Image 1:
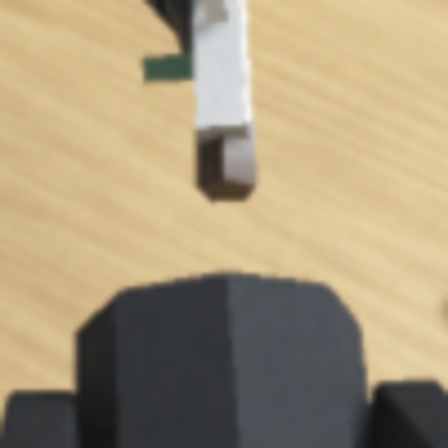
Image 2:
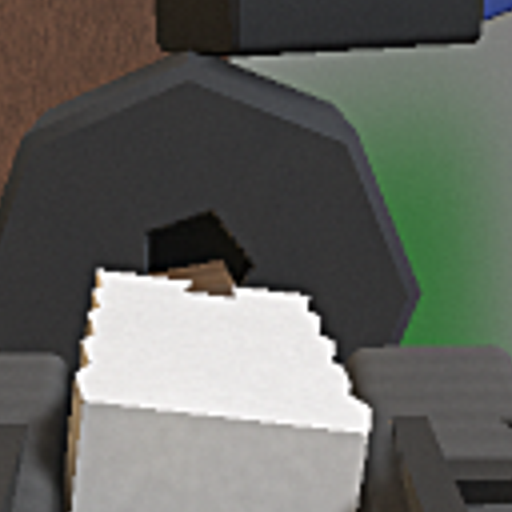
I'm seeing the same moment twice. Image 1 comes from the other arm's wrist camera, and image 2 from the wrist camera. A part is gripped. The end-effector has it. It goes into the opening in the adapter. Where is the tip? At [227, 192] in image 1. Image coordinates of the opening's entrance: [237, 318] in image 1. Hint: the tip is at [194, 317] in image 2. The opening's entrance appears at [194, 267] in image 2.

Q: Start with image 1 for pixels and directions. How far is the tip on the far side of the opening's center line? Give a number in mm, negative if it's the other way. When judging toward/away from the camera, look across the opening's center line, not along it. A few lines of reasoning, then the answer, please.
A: Tip at [227, 192], opening at [237, 318]
Gap along the axis ≈ 17.8 mm
Pushed straight in, it lands at [237, 318]
Its miss has a component of 0.1 px closer to the camera
Scale that way ≈ 2.61 px/mm
Offset = 0.1 / 2.61 = 0.0 mm
=> 0.0

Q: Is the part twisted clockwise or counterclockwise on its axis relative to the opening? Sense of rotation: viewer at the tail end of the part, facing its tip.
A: Clockwise
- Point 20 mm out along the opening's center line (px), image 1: [226, 177]
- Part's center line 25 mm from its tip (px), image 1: [221, 31]
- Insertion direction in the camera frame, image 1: [0.02, 0.89, -0.46]
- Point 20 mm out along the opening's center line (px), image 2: [193, 324]
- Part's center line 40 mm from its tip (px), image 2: [217, 483]
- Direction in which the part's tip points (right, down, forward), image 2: [-0.04, -0.26, 0.96]
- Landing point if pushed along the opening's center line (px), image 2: [195, 267]

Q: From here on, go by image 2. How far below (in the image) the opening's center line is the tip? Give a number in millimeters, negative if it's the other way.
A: 0.0

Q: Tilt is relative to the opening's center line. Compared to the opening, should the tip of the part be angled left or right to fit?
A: Right.

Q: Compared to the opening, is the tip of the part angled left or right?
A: Left.
